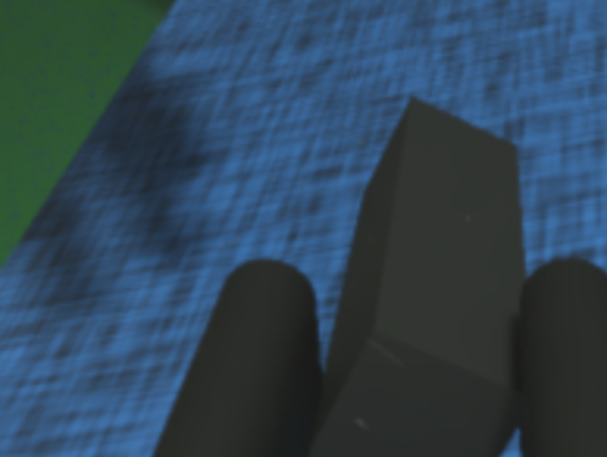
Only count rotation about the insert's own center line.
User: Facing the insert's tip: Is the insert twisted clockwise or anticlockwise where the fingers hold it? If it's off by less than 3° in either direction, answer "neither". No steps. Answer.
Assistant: anticlockwise
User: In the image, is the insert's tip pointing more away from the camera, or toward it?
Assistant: away
